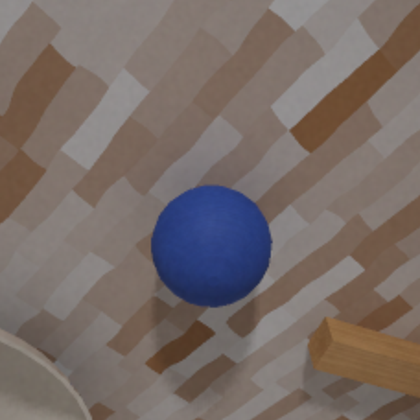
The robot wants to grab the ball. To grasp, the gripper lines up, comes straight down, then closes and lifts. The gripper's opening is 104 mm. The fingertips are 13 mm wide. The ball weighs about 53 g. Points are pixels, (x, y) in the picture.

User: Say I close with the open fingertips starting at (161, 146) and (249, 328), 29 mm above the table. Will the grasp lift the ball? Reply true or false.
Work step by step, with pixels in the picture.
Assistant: Way in: clear.
The fingers overlap it by 26 mm from their tips.
Width at the pads: 54 mm
Once gripped, the pads press on it about 10° from head-on.
Weight: about 53 g
Center of mass: (211, 247), 1 mm horizontally from the middle of where it's gripped
The pads can hold that.
Answer: true
